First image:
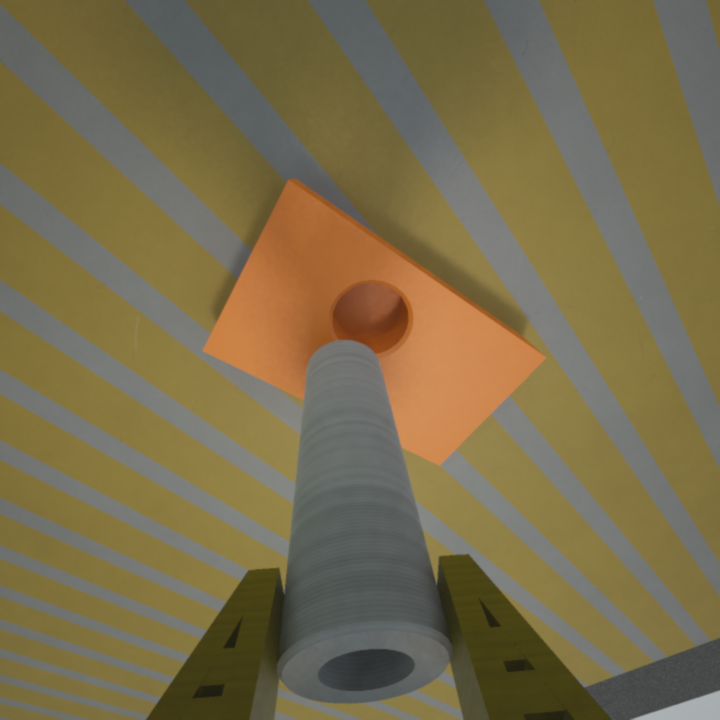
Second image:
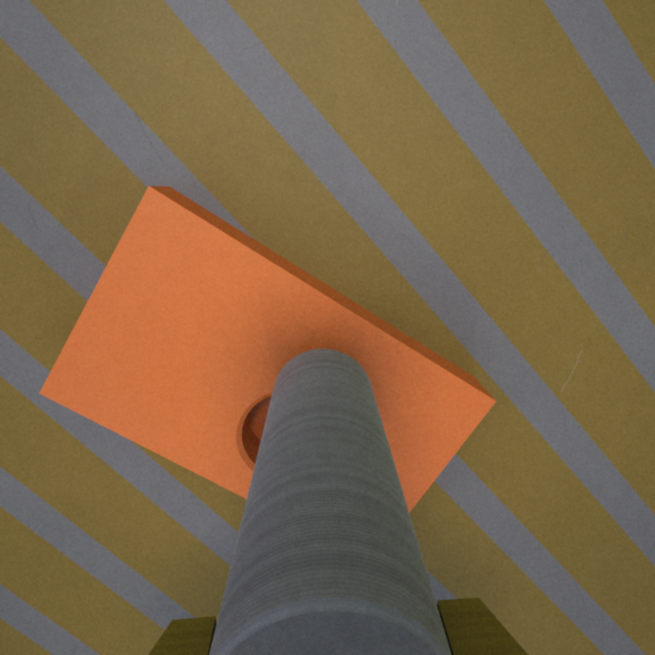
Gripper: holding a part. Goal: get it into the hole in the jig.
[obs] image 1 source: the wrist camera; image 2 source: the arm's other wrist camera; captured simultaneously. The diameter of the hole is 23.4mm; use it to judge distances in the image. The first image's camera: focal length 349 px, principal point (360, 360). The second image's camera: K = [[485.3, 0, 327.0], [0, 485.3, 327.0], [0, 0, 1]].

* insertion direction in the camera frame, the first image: [-0.05, -0.47, 0.88]
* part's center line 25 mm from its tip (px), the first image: (348, 428)
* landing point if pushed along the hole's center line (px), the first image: (343, 363)
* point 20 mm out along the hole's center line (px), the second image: (285, 485)
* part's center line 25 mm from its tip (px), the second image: (324, 449)
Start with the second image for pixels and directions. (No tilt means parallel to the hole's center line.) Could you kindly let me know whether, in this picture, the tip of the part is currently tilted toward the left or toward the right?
The tip is tilted toward the right.
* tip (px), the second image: (322, 396)
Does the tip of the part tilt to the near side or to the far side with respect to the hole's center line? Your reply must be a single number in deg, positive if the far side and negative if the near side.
2
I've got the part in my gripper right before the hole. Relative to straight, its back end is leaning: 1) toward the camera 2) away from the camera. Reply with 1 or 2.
1
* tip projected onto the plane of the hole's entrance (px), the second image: (321, 385)
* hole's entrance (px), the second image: (288, 438)
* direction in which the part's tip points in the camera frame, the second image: [-0.02, -0.24, 0.97]
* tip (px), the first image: (344, 373)
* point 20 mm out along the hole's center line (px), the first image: (377, 352)
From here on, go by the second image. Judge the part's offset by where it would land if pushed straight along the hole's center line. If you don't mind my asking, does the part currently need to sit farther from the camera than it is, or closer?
farther
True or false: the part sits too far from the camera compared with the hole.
False
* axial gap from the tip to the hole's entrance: 6.5 mm
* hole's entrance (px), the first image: (370, 322)
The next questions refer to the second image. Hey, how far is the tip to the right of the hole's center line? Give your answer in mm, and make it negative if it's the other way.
8.2
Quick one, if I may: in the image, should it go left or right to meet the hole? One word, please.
left
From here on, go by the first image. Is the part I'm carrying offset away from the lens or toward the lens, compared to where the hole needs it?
It's offset away from the lens.
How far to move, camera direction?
13.0 mm toward the camera.
